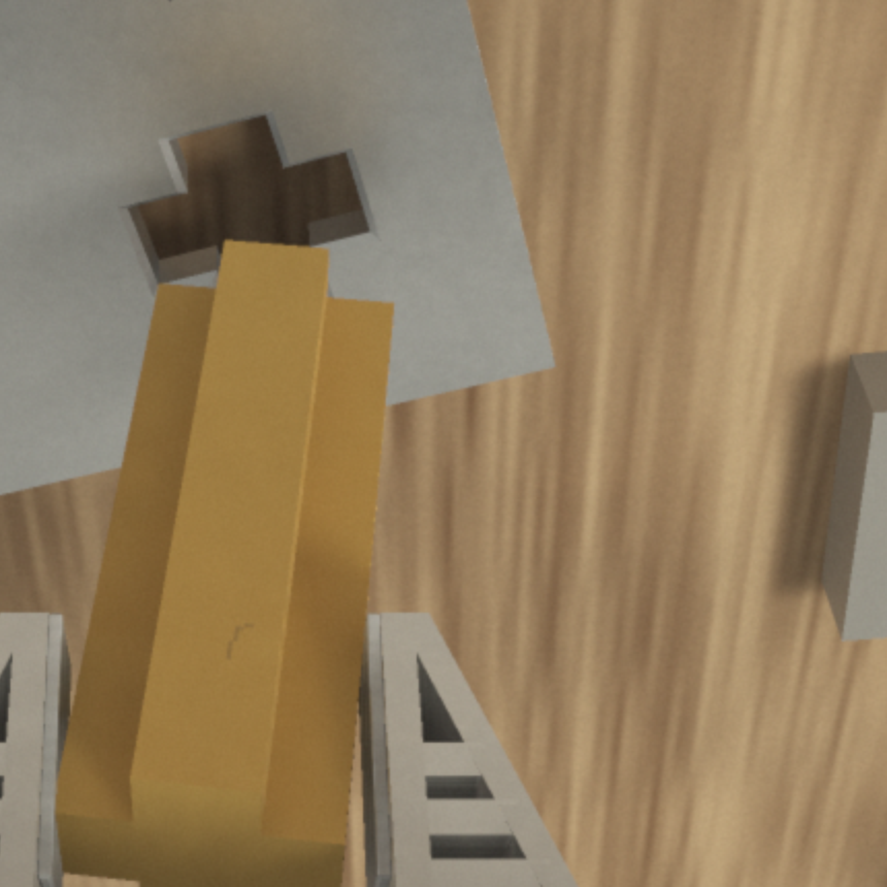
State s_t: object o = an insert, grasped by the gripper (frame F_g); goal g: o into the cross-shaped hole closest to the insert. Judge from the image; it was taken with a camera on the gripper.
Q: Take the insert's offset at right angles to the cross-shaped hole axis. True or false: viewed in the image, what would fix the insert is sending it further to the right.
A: False

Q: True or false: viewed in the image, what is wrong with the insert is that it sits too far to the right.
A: True

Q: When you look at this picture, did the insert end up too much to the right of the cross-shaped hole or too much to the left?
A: right

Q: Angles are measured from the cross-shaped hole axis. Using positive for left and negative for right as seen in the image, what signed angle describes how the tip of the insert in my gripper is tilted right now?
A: -8°

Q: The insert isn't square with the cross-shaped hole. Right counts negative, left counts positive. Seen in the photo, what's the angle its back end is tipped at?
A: 8°

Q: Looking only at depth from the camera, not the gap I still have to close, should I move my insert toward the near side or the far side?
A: Toward the near side.

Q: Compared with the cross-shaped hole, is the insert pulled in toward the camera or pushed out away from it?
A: Pushed out

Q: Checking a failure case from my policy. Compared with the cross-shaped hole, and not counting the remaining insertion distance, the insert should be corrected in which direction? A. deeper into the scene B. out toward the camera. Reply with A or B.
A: B

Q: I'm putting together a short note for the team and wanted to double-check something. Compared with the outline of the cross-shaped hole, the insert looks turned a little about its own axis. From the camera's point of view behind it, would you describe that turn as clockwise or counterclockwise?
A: Clockwise

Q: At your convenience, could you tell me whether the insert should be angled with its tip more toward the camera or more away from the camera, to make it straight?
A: Away

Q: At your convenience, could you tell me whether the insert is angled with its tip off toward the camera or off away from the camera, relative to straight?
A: Toward

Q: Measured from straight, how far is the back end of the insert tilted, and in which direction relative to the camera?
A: 9°, away from the camera
